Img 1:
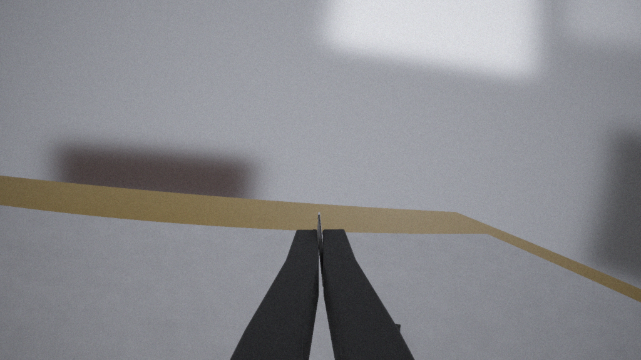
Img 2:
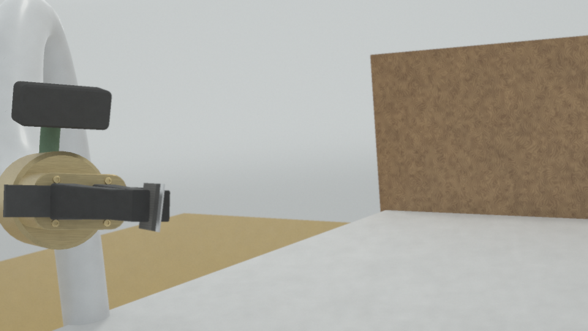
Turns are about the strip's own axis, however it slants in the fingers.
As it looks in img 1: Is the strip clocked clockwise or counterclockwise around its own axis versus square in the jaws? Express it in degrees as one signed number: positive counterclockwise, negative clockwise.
+5
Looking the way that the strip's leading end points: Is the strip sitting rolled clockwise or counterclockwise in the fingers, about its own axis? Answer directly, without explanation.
Counterclockwise
